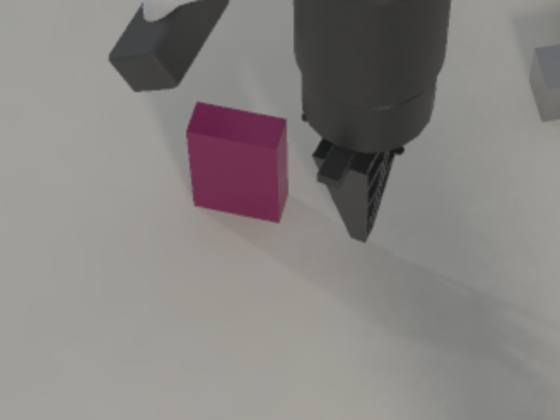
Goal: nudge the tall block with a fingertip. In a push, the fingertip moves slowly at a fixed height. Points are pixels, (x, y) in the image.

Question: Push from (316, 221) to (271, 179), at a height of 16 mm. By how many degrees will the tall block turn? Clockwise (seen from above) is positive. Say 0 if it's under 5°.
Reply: -11
